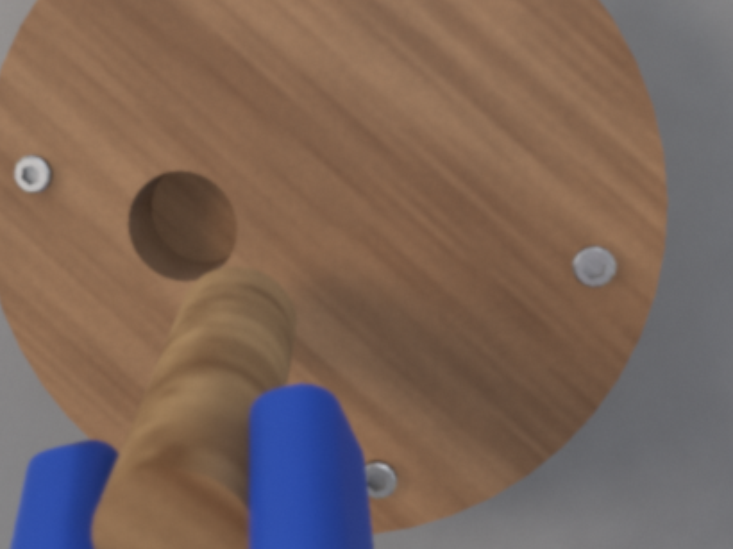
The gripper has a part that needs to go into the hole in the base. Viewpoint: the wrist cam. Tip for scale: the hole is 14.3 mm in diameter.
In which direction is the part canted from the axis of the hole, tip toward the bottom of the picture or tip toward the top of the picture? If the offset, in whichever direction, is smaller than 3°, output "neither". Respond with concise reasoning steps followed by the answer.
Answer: Tip at (238, 320)
30 mm back along its center line: (198, 459)
If it were straight, that would be at (168, 415)
The difference has a component of 43.5 px toward the bottom of the picture
At about 10.34 px/mm, that's 43.5 / 10.34 = 4.2 mm
Its back end leans asin(4.2 / 30) = 8° that way, so its tip points toward the top of the picture
Final answer: up

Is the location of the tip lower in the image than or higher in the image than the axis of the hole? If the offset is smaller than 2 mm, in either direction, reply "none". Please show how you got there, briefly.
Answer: Tip at (238, 320), hole at (182, 226)
Gap along the axis ≈ 10.9 mm
Pushed straight in, it lands at (256, 296)
Its miss has a component of 65.7 px toward the bottom of the picture
Scale that way ≈ 7.69 px/mm
Offset = 65.7 / 7.69 = 8.5 mm
Final answer: lower

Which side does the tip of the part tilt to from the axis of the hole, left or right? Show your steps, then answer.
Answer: Tip at (238, 320)
30 mm back along its center line: (198, 459)
If it were straight, that would be at (168, 415)
The difference has a component of 28.4 px right
At about 10.71 px/mm, that's 28.4 / 10.71 = 2.7 mm
Its back end leans asin(2.7 / 30) = 5° that way, so its tip points left
Final answer: left

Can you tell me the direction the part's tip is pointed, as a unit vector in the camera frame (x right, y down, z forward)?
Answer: [0.11, -0.34, 0.93]

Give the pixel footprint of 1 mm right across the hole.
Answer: 7.7

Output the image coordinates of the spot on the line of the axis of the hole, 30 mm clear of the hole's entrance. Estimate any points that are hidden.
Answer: (104, 287)

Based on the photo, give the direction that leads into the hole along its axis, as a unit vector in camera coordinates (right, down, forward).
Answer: [0.20, -0.20, 0.96]

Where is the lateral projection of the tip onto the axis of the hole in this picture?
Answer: (157, 245)
